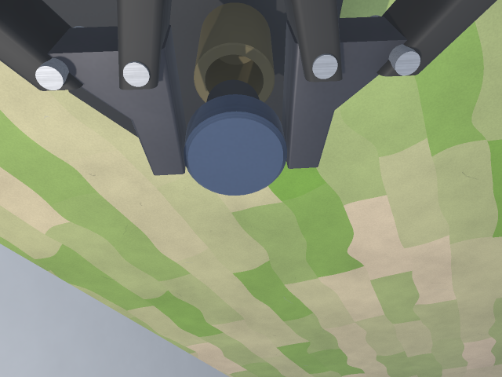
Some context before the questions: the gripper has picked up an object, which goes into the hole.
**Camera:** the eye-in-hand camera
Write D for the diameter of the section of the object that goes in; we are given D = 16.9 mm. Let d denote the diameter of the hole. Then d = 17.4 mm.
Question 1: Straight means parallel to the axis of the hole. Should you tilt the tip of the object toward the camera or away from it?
toward
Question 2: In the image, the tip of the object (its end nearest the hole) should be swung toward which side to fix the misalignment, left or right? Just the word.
right
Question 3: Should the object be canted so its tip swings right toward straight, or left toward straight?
Right
